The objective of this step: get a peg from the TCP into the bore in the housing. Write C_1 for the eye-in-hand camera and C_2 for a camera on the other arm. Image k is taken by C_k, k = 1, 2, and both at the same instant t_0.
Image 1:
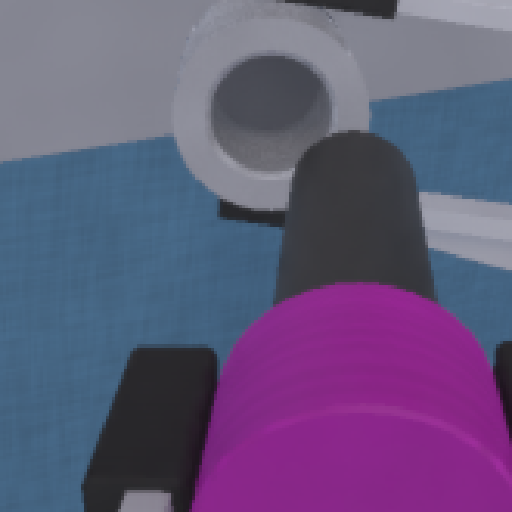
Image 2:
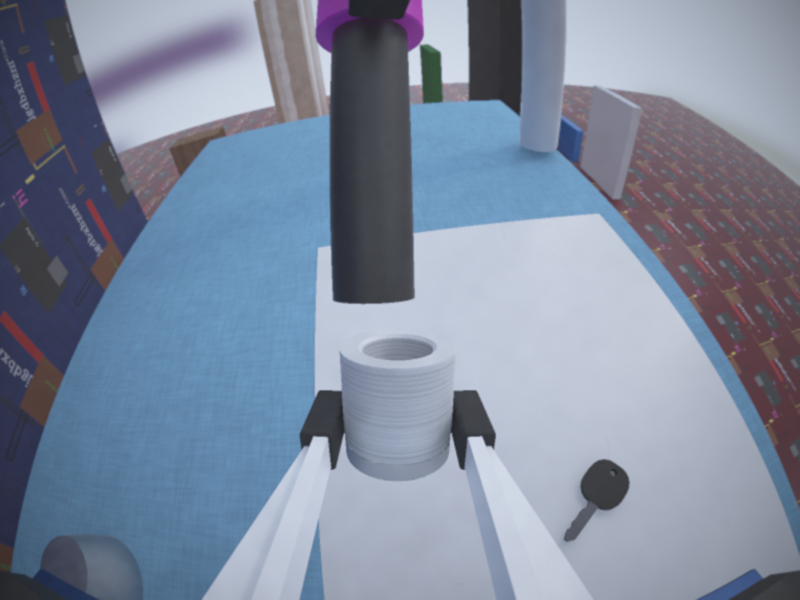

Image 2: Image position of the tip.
(373,298)
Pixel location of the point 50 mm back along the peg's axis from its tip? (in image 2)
(369,101)
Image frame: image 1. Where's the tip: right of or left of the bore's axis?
Right
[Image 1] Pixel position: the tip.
(353,191)
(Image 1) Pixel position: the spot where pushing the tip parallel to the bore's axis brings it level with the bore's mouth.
(343,160)
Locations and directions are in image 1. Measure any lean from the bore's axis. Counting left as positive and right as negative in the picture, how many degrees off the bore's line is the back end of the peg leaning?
5°
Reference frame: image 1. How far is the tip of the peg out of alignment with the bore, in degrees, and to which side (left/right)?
5 degrees, right
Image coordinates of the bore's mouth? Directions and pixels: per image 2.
(397,345)
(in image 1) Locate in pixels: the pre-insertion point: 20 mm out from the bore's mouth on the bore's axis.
(275,149)
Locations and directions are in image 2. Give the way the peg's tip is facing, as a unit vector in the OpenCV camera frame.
[0.02, 0.99, 0.14]
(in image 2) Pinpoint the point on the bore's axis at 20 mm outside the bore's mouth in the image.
(397,278)
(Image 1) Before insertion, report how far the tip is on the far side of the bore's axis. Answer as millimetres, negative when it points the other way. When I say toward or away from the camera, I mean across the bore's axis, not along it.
10.5
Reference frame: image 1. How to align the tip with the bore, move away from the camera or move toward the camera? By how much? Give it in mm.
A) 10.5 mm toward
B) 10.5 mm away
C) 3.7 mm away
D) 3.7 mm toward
A
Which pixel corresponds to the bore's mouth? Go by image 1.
(271,116)
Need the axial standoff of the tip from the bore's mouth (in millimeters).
17.2 mm
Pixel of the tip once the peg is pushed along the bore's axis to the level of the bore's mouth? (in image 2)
(374,363)
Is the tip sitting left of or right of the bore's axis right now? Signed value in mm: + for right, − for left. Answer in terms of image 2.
-6.3
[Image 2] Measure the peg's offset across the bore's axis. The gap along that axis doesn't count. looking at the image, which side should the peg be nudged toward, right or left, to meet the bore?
right
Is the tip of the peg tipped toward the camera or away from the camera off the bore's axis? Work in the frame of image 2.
Toward
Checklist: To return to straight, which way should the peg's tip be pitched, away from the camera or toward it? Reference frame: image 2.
The tip should be pitched 5° away from the camera.
